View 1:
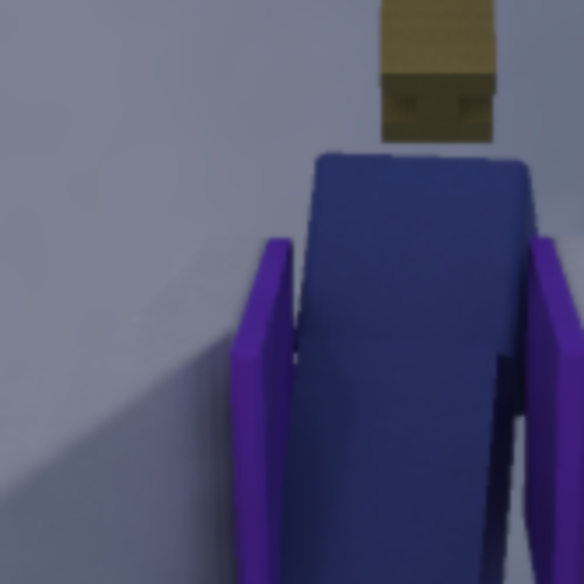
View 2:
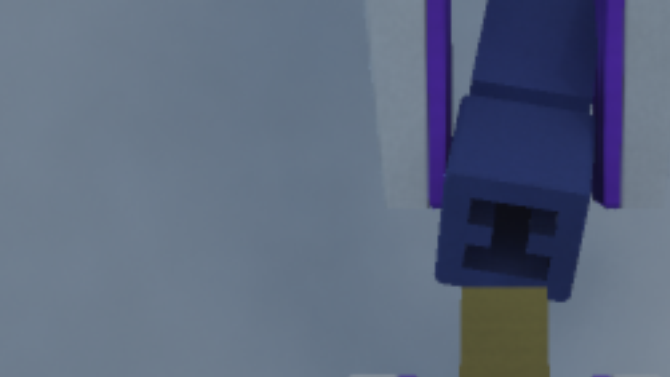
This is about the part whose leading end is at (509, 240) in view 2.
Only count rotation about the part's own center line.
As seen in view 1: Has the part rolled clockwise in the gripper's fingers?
no
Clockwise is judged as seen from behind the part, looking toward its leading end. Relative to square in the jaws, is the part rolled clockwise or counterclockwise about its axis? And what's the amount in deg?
counterclockwise, 7°
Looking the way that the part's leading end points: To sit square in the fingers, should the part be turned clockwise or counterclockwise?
clockwise
